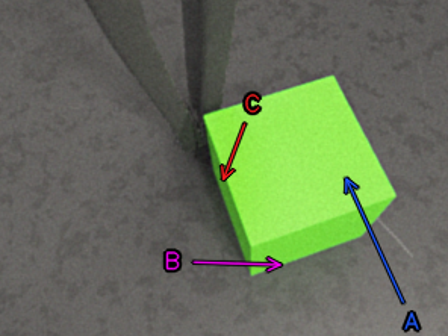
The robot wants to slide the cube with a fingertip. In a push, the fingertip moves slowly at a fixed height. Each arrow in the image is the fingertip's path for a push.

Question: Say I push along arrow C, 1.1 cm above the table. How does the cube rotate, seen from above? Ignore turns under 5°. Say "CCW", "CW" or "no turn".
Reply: CCW
